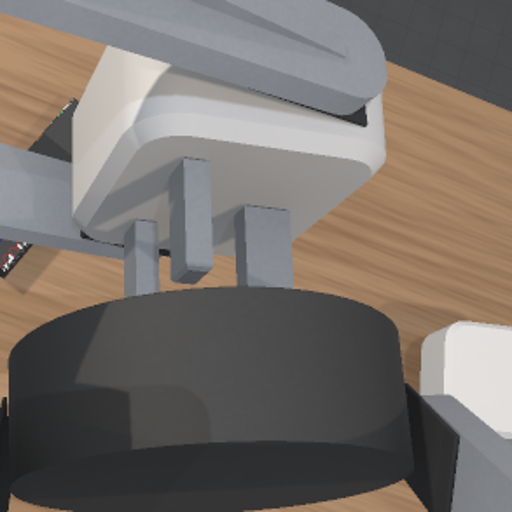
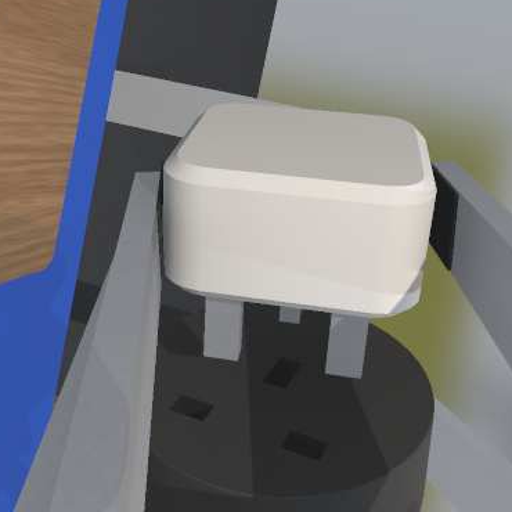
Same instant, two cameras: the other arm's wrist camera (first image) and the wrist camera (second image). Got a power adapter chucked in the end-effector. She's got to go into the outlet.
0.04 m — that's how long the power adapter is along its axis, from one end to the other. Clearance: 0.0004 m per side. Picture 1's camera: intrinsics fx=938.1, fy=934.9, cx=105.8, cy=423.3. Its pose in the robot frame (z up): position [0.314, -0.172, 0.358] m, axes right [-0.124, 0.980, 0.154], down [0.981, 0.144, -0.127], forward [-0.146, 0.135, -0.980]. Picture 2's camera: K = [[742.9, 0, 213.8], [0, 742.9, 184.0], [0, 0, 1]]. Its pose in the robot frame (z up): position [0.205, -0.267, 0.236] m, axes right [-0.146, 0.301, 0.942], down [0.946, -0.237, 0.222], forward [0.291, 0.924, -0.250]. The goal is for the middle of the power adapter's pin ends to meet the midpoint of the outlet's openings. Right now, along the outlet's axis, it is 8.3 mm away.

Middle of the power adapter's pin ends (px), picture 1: [222, 307]
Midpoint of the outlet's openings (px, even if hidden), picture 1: [169, 359]
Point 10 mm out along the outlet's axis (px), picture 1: [165, 299]
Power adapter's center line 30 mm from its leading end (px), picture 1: [216, 132]
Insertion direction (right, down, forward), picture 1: [0.04, 0.97, -0.24]
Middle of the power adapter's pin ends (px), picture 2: [287, 333]
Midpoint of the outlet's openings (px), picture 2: [267, 394]
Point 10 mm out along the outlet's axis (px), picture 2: [268, 350]
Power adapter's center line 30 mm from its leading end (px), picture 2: [299, 191]
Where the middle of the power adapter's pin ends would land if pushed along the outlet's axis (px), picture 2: [286, 369]
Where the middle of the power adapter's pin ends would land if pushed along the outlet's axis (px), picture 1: [226, 357]
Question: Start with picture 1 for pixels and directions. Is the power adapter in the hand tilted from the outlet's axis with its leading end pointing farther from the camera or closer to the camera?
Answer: Farther
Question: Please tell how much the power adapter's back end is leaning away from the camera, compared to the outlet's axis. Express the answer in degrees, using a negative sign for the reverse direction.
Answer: -2
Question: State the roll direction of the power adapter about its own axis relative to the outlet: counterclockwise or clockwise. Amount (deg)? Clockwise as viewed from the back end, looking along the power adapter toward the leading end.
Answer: Counterclockwise, 16 degrees
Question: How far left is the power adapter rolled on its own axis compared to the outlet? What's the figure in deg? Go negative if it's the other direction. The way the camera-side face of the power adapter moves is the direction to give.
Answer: -16
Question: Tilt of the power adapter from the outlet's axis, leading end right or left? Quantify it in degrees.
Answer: Left, 2 degrees
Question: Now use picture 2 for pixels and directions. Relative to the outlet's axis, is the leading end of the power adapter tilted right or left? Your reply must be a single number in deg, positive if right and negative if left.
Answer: -3
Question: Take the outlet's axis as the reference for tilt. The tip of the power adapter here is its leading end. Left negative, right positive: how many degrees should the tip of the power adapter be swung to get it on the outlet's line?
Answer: 3°
